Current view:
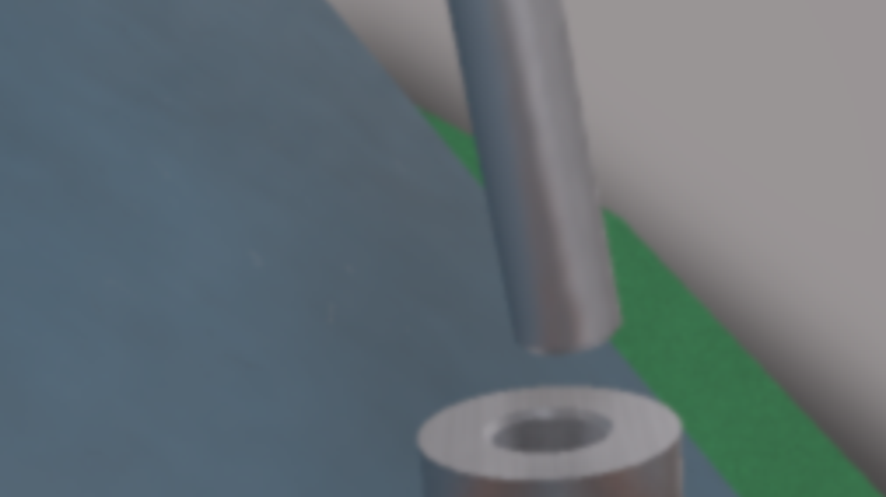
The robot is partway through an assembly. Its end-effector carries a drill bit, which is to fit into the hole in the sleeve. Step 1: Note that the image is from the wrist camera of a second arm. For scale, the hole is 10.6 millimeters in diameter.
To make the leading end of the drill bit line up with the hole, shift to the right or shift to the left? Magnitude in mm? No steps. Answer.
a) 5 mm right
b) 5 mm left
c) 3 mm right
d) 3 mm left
d

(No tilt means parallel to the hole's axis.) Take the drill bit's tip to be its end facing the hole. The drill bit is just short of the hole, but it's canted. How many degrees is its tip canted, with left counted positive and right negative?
-7°

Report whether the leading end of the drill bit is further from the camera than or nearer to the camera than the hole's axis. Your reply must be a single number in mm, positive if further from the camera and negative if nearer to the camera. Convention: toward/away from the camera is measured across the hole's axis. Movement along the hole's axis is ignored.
2

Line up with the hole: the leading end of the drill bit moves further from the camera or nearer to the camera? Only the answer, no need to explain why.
nearer

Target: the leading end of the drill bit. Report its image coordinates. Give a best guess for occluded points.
x=569, y=340

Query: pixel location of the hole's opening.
x=548, y=429

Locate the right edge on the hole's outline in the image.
x=605, y=426

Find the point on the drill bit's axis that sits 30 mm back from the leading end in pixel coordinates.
x=508, y=21

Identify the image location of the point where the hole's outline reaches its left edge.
x=491, y=432

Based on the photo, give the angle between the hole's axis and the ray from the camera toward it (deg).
70 degrees

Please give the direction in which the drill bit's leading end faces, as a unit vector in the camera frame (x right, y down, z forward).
[0.21, 0.95, 0.23]

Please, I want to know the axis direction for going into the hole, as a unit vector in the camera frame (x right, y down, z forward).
[0.08, 0.97, 0.23]

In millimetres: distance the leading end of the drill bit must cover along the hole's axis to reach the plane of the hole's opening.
8 mm

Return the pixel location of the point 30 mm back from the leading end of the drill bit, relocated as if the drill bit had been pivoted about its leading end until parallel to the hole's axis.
x=550, y=15

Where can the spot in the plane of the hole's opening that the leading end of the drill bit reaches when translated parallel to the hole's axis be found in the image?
x=574, y=421
